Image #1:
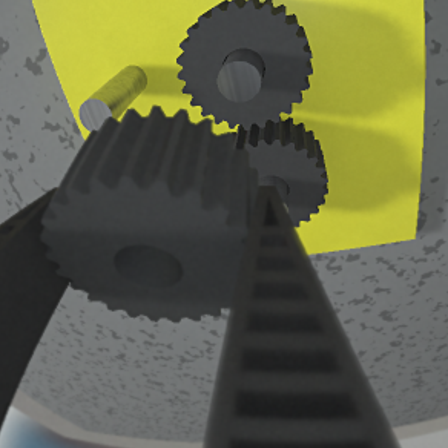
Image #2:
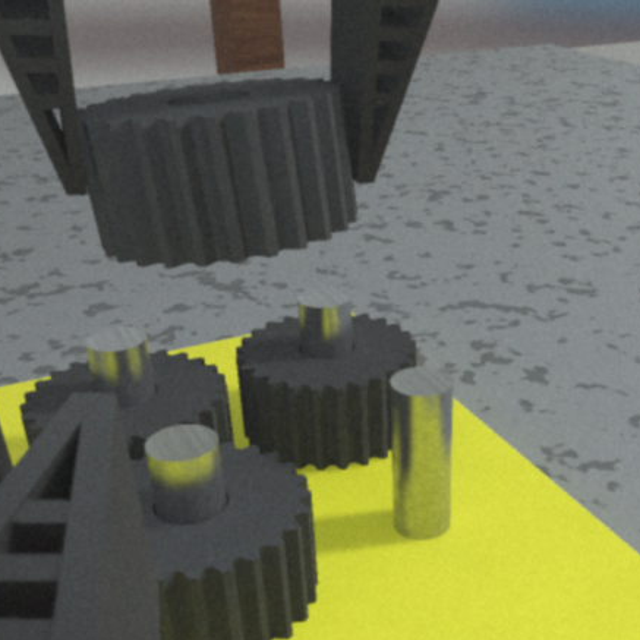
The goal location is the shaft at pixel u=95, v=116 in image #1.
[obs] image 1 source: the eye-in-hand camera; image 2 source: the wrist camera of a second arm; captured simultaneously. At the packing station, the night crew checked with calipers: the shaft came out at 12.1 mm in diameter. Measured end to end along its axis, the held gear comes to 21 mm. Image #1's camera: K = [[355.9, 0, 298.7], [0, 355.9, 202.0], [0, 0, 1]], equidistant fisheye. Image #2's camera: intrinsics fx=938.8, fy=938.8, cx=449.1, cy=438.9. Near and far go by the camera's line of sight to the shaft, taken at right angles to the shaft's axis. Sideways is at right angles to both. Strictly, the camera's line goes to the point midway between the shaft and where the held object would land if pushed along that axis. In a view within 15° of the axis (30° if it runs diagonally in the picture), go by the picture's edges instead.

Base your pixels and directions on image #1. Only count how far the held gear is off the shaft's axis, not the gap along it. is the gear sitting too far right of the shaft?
yes

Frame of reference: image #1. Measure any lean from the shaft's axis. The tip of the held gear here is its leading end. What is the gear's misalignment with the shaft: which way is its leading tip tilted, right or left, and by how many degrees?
Left, 6.4 degrees
